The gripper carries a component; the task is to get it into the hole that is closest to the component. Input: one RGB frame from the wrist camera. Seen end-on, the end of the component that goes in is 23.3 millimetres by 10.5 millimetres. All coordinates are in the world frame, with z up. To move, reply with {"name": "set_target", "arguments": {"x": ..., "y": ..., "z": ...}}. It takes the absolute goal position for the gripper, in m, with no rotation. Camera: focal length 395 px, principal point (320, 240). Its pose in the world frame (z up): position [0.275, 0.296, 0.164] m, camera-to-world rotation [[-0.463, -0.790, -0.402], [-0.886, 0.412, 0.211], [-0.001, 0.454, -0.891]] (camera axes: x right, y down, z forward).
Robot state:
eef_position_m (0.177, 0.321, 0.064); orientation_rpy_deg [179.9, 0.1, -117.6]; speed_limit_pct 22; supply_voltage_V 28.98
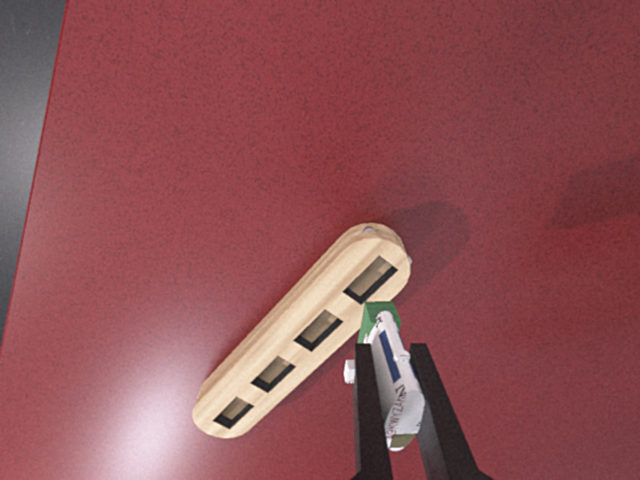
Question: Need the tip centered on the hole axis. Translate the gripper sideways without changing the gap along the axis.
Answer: {"name": "set_target", "arguments": {"x": 0.176, "y": 0.319, "z": 0.064}}

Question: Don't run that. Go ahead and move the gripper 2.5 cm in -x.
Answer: {"name": "set_target", "arguments": {"x": 0.152, "y": 0.321, "z": 0.064}}

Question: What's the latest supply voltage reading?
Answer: 28.98 V
